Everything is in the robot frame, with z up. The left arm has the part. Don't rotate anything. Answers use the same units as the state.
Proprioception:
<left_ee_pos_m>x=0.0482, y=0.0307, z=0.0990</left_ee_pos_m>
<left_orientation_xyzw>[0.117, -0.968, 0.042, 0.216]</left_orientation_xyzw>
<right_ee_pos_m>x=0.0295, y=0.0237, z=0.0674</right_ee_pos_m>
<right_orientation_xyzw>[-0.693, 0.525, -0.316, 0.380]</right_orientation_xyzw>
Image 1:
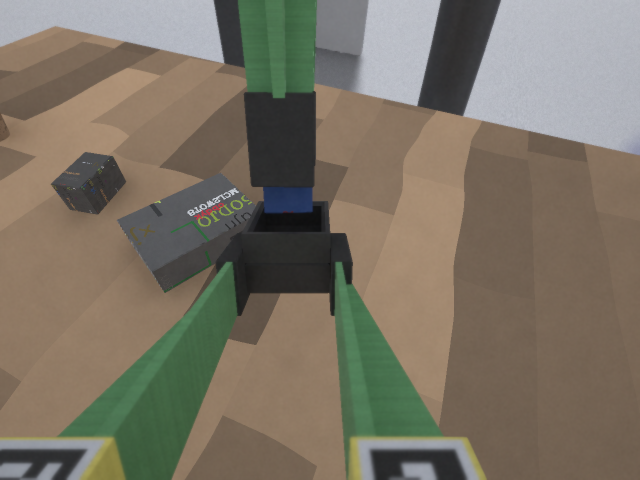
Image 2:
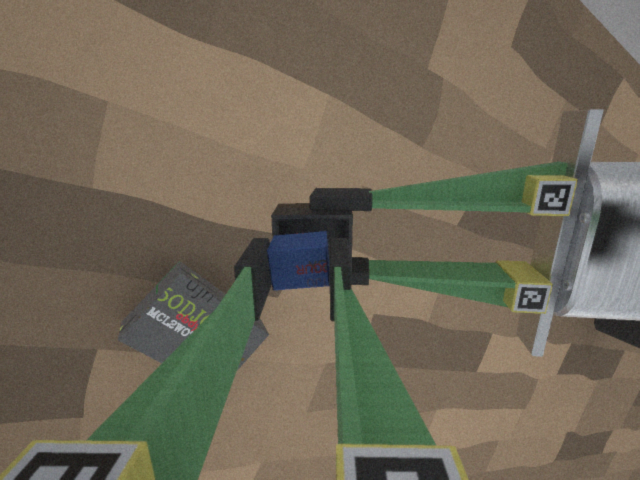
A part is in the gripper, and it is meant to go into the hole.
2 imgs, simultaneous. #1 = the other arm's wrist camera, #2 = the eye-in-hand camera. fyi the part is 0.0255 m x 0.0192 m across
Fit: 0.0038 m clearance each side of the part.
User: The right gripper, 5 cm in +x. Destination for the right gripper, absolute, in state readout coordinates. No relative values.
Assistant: x=0.0795, y=0.0237, z=0.0674
